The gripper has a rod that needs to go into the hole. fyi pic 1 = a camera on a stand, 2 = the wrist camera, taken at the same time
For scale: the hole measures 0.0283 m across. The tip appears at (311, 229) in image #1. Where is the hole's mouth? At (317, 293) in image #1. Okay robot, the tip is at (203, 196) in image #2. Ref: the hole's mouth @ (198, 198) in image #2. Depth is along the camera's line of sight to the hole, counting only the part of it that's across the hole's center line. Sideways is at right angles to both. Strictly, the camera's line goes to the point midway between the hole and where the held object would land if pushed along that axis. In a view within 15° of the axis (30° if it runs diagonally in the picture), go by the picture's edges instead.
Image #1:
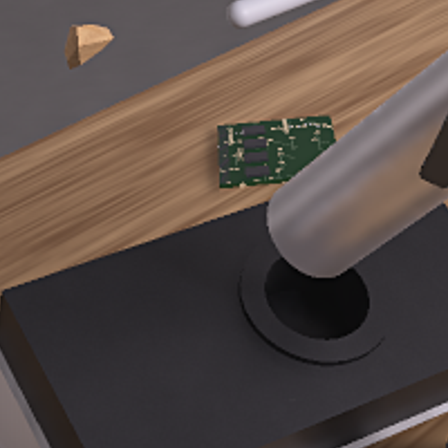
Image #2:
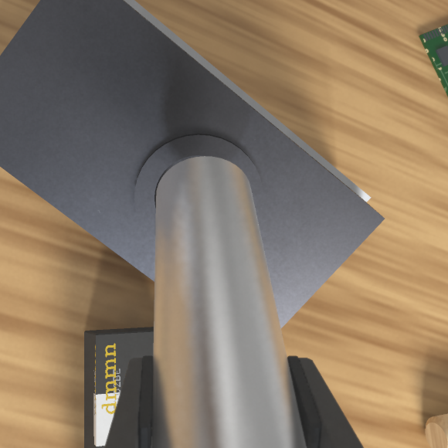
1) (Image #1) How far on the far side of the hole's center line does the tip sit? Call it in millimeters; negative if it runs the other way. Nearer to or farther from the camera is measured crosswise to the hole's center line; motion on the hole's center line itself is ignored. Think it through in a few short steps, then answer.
Image #1: tip at (311, 229), hole at (317, 293)
Image #2: tip at (203, 196), hole at (198, 198)
Let g be the gap along the axis, d the offset away from image #1's camera, and s the offset to the right in image #1
s ≈ -7.6 mm
In image #1 it looks 14.2 mm out along the axis: 0.6 g + 0.8 d + 0.01 s = 14.2
In image #2 it looks 1.5 mm across the axis (right is positive): 0.99 d - 0.15 s = 1.5
Solving: g = 23.3 mm, d = 0.4 mm
So: 0.4
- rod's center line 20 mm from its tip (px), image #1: (357, 195)
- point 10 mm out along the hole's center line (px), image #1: (326, 272)
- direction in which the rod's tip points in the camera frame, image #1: [-0.49, 0.44, 0.76]
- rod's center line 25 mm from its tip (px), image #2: (209, 258)
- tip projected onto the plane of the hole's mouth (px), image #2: (199, 175)
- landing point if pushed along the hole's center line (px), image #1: (290, 281)

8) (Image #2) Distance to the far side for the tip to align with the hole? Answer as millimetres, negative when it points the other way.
7.4

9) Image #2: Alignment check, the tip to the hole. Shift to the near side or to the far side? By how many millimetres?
7.4 mm to the far side
